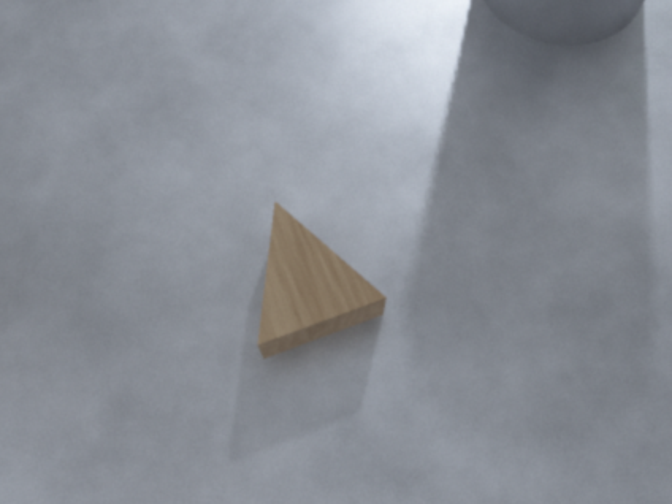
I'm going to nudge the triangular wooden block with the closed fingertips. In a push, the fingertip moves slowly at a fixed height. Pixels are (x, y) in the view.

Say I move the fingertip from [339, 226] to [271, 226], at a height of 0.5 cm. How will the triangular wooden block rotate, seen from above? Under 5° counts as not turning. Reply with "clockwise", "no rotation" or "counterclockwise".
counterclockwise
